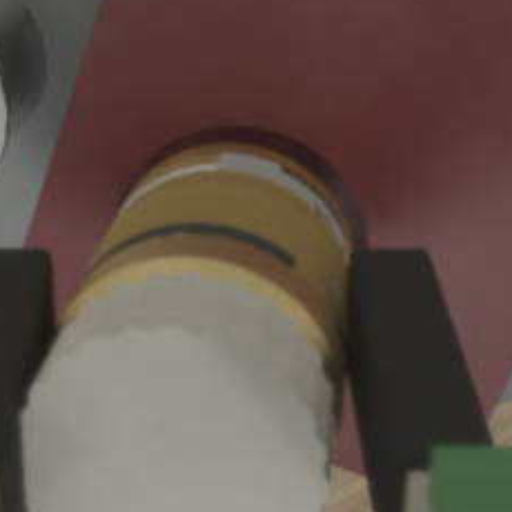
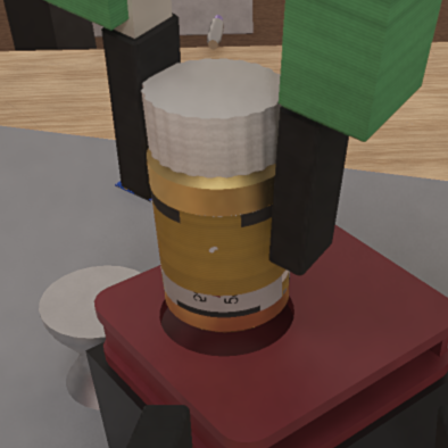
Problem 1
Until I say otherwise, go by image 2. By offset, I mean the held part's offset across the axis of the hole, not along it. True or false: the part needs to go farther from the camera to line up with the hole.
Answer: False
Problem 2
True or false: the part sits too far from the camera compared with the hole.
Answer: True
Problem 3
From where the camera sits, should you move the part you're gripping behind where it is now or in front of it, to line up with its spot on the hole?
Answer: In front
